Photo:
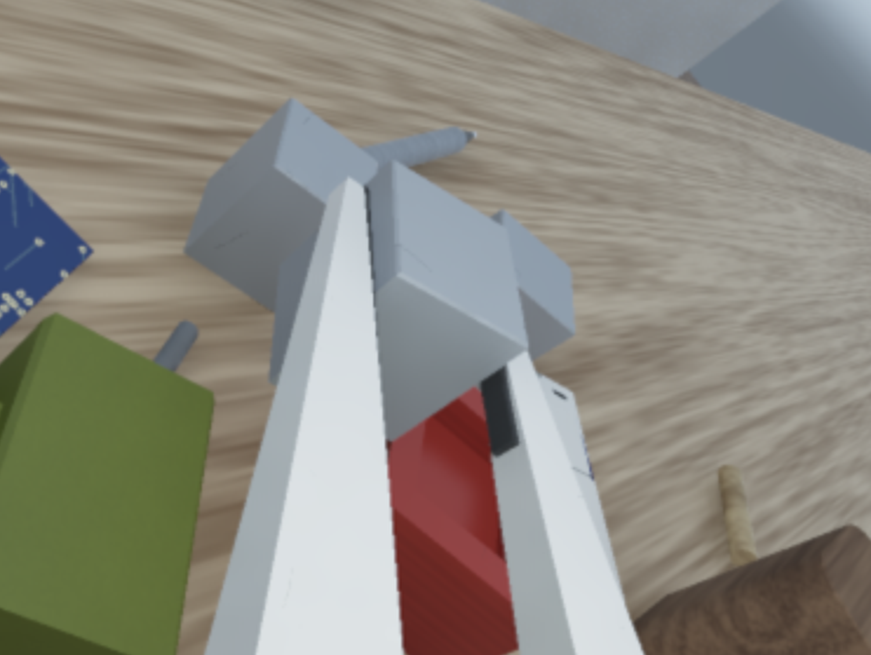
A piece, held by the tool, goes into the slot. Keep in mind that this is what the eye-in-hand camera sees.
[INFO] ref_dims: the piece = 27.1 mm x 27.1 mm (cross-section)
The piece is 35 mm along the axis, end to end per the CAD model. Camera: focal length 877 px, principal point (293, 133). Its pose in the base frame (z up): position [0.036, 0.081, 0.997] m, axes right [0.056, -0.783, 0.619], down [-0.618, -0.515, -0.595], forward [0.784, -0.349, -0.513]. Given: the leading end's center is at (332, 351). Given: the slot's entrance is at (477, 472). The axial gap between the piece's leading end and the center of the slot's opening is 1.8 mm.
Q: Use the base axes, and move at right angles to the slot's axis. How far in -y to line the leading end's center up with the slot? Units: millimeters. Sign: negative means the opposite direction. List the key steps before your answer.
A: Move down in the image ≈ 32.7 mm, along [-0.72, -0.70, 0.00]
Move away from the camera ≈ 22.5 mm, along [0.70, -0.72, 0.00]
y: 32.7 × -0.7 + 22.5 × -0.72 = -39.1 mm
Answer: 39.1
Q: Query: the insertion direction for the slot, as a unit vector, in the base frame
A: [0.00, 0.00, -1.00]
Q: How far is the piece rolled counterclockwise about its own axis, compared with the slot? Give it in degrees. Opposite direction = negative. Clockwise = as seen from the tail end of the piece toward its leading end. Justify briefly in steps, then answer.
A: Across its leading end, its midline runs from (275, 322) to (386, 378)
Matched to the slot, that would run from (278, 310) to (385, 392)
So it's rolled about 14° counterclockwise
Answer: 14
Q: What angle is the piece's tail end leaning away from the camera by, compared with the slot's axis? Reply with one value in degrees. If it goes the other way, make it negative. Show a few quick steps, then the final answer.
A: If it were straight, the piece would be seen about 52° from end-on
It's seen about 50° from end-on
Its tail end leans 52 - 50 = 2° towards the camera, so its leading end points away from the camera
Answer: -2
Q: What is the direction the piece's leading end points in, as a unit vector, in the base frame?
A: [0.00, -0.05, -1.00]
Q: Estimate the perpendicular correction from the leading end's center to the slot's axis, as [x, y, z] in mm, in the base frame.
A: [-7.8, -38.9, 0.0]
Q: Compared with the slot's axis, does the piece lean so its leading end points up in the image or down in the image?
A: Down
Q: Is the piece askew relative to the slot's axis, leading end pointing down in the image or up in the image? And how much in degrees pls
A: Down, 2°
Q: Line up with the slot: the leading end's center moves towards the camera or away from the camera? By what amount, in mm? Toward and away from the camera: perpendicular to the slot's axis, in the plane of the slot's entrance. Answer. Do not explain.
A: Away, 22.5 mm
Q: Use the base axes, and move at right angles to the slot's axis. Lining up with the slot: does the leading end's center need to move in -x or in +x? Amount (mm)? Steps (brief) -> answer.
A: Move down in the image ≈ 32.7 mm, along [-0.72, -0.70, 0.00]
Move away from the camera ≈ 22.5 mm, along [0.70, -0.72, 0.00]
x: 32.7 × -0.72 + 22.5 × 0.7 = -7.8 mm
Answer: -x, 7.8 mm
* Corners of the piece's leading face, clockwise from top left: (280, 269), (384, 325), (388, 439), (269, 382)
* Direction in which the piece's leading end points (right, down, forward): [-0.58, 0.62, 0.53]
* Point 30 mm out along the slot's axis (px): (598, 406)
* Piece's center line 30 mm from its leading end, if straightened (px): (445, 268)
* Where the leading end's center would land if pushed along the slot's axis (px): (326, 355)
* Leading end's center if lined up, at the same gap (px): (483, 468)
